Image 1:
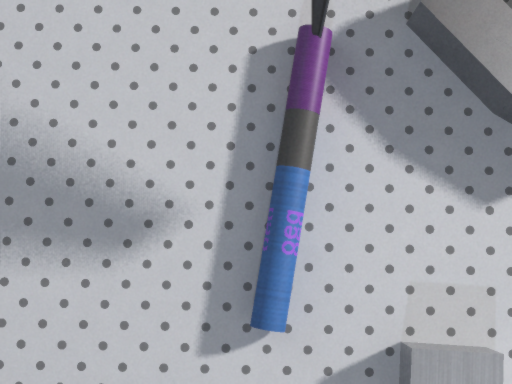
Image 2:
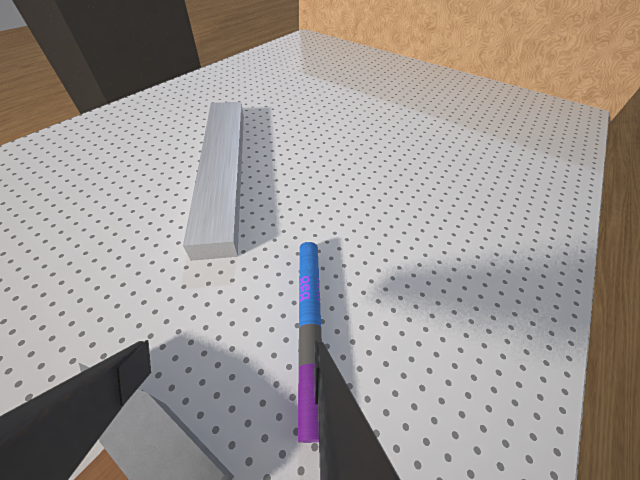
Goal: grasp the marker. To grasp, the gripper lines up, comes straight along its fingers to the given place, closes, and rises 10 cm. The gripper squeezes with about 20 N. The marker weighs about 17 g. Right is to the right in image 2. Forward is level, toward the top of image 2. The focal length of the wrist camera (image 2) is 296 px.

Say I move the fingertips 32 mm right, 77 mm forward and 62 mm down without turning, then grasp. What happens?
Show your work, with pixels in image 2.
Open fingertips: (262, 281) and (355, 282)
Their height above the table: 13 mm
Way in: clear.
The fingers overlap it by 14 mm from their tips.
Width at the pads: 15 mm
Once gripped, the pads press on it head-on.
Weight: about 17 g
Center of mass: (310, 324)
The pads can hold that.
Answer: It's held firmly, and lifts cleanly.

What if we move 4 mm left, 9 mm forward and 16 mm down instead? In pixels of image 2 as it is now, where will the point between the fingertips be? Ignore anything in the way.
(234, 349)

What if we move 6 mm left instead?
(220, 356)

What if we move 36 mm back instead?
(214, 457)

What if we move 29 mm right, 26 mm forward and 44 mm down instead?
(301, 338)
